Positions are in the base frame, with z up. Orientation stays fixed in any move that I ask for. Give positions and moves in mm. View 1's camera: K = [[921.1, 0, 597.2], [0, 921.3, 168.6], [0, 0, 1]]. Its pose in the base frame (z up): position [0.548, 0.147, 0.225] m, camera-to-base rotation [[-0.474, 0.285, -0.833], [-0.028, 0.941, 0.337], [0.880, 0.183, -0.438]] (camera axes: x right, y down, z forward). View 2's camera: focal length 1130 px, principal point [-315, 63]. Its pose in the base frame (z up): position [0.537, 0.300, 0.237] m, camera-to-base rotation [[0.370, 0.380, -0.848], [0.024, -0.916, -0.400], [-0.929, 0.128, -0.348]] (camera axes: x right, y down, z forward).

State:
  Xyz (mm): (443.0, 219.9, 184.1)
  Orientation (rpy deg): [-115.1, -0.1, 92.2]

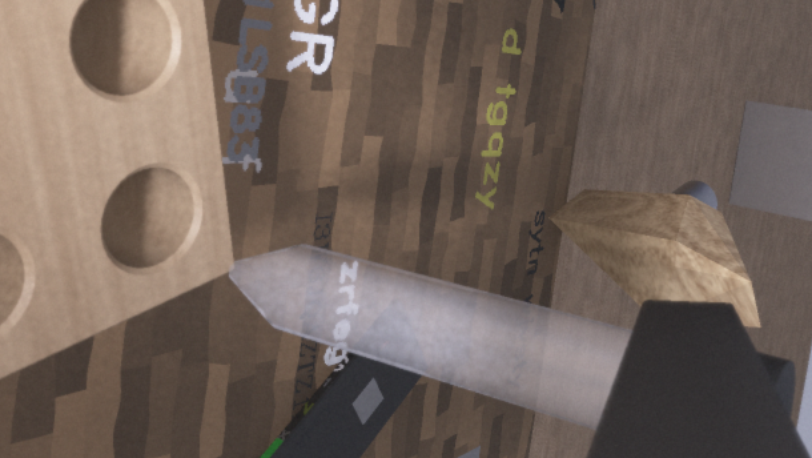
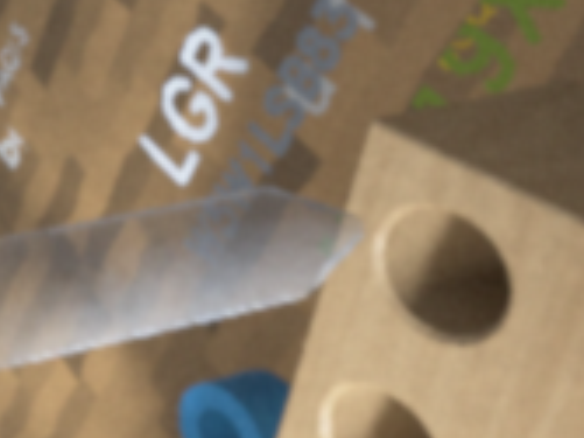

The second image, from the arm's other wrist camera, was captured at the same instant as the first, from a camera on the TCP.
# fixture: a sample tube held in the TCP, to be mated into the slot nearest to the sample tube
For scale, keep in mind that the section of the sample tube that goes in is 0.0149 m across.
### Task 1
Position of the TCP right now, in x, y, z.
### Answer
(443.0, 219.9, 184.1)
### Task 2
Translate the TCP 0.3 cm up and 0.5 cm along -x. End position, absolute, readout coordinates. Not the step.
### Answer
(438.0, 219.9, 187.1)
